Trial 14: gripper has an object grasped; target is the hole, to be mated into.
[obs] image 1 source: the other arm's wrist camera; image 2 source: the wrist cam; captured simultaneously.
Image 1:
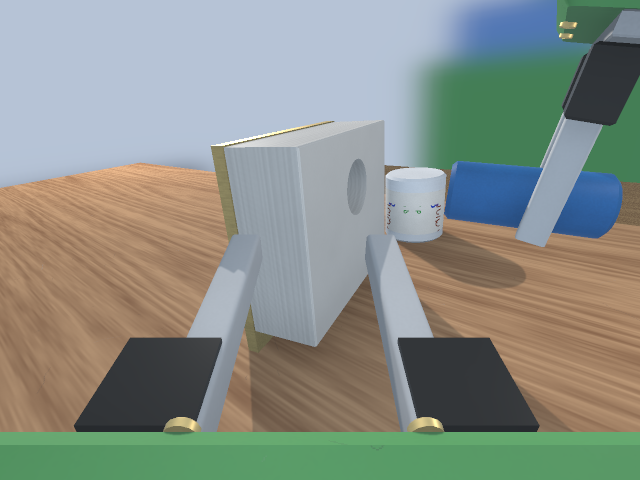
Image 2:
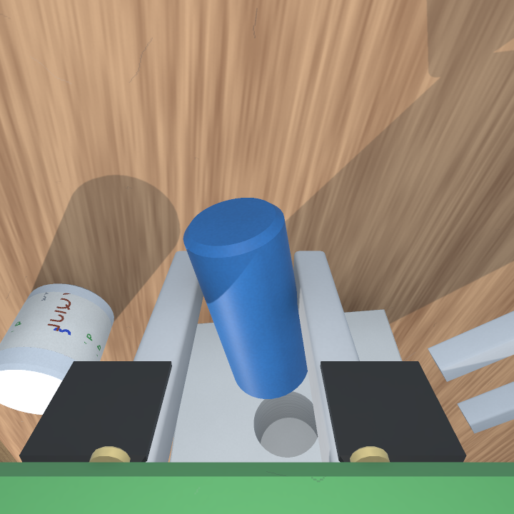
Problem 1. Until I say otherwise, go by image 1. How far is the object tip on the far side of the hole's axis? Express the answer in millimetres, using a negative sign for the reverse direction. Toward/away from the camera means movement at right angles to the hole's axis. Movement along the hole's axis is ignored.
3
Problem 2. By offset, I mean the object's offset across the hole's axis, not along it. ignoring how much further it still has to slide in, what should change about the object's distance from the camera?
make it closer
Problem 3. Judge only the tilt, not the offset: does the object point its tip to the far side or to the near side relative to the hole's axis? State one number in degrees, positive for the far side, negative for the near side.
-5.9
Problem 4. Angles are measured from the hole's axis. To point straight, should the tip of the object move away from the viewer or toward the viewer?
away
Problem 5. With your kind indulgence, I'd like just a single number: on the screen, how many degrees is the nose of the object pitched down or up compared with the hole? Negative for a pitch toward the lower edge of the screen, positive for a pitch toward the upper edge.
+4.0°
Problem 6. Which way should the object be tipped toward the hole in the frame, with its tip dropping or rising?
dropping
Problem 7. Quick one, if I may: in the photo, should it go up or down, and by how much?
Down, 1 mm
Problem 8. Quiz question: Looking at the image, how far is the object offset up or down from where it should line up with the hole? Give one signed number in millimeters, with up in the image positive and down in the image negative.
+1 mm
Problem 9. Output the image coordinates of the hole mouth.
(357, 187)
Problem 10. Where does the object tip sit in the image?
(448, 189)
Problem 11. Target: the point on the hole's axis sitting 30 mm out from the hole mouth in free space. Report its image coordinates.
(415, 189)
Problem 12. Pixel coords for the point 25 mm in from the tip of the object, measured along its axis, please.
(505, 196)
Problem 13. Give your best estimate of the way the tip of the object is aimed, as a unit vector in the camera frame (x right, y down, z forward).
[-0.93, -0.16, 0.32]
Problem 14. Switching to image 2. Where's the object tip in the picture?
(271, 367)
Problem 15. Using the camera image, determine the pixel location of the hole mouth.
(286, 421)
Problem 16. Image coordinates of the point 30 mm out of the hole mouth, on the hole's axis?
(282, 387)
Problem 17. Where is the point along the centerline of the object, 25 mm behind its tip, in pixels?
(258, 320)
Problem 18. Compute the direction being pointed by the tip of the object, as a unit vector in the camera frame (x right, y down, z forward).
[0.19, 0.79, 0.58]
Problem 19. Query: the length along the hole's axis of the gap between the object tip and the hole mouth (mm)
45 mm
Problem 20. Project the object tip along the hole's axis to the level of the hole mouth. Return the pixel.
(279, 422)
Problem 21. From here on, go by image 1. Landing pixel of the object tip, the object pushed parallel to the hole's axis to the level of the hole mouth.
(359, 185)
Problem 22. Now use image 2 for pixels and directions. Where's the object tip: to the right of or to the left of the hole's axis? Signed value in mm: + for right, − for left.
-3
